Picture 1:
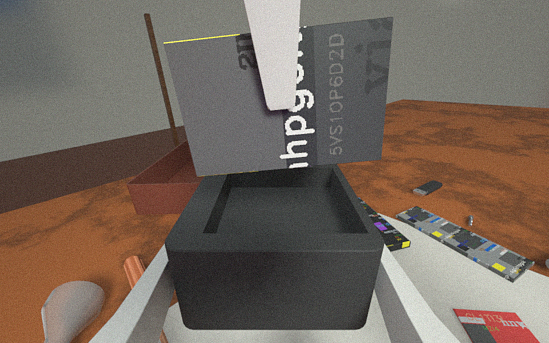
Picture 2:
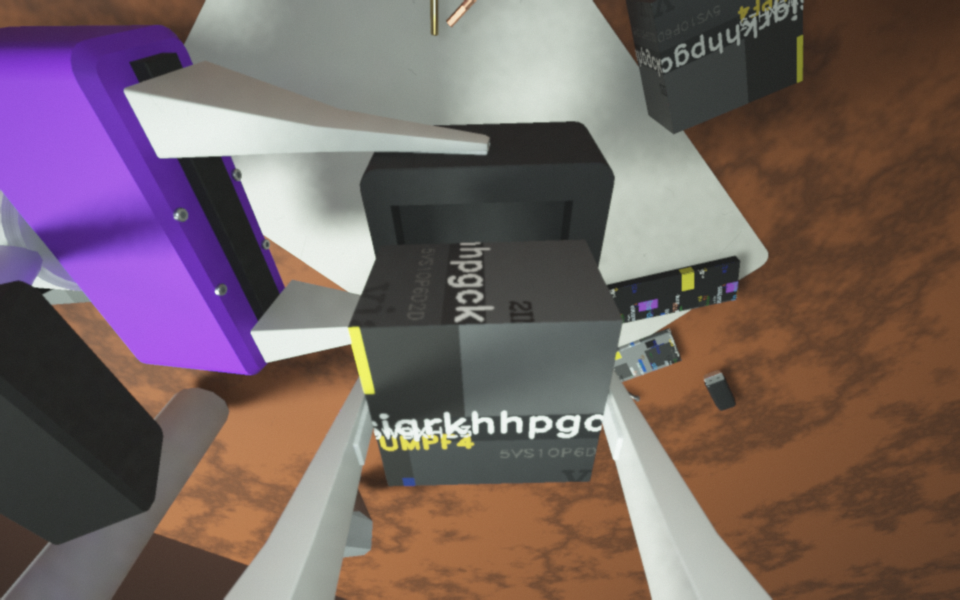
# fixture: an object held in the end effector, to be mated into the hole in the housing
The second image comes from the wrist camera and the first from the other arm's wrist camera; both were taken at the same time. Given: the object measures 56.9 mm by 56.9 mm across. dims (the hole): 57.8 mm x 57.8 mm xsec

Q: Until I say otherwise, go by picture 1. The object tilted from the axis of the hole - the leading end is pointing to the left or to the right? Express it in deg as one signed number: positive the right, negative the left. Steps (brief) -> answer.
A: Leading end at (284, 141)
10 mm back along its center line: (282, 117)
If it were straight, that would be at (284, 117)
The difference has a component of 2.5 px to the left
At about 2.51 px/mm, that's 2.5 / 2.51 = 1.0 mm
Its tail end leans asin(1.0 / 10) = 6° that way, so its leading end points to the right
Answer: 6

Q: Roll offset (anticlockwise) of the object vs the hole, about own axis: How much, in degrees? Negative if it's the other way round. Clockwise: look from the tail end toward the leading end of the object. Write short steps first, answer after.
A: Across its leading end, its midline runs from (216, 147) to (353, 134)
Matched to the hole, that would run from (216, 147) to (353, 134)
So it's rolled about 0°
Answer: 0
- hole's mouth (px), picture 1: (283, 192)
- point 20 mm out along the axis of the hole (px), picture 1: (283, 151)
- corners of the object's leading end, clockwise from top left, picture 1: (228, 130), (337, 120), (381, 160), (197, 176)
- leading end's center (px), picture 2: (484, 323)
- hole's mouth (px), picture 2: (483, 276)
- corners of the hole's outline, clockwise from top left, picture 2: (390, 205), (573, 200), (556, 331), (413, 335)
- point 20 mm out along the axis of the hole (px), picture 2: (484, 313)
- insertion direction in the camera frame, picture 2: [-0.01, -0.65, 0.76]
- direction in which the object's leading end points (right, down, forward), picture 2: [-0.01, -0.57, 0.82]
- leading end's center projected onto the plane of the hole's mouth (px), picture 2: (483, 276)
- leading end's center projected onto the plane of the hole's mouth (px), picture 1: (283, 192)
